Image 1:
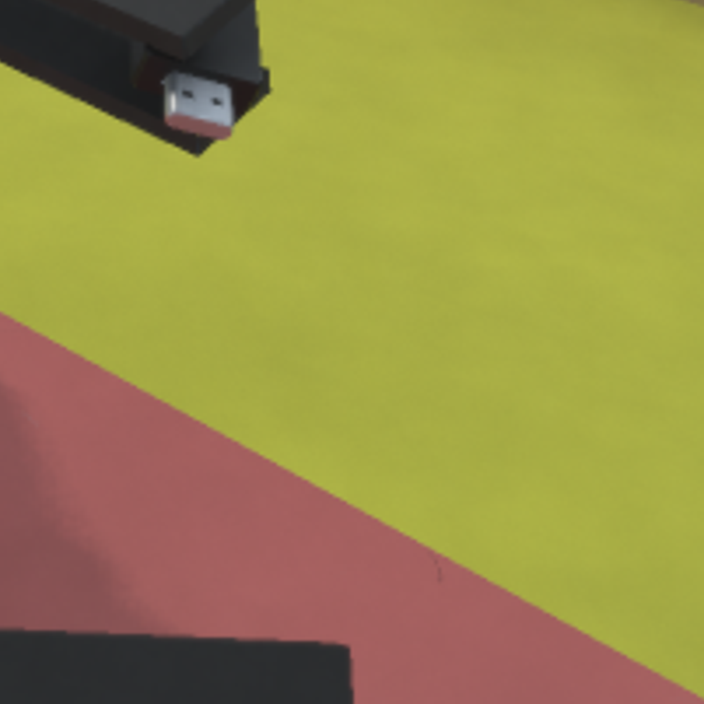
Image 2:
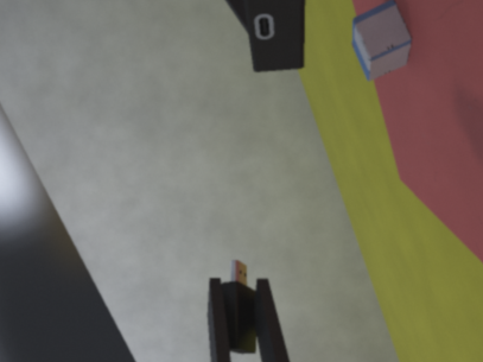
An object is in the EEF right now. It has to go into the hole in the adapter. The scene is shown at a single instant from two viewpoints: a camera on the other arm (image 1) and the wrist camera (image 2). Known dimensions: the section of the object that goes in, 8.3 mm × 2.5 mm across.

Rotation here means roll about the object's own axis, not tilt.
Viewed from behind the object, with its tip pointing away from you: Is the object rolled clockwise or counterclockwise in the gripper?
counterclockwise
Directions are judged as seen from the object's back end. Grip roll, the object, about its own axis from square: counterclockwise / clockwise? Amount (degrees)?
29° counterclockwise
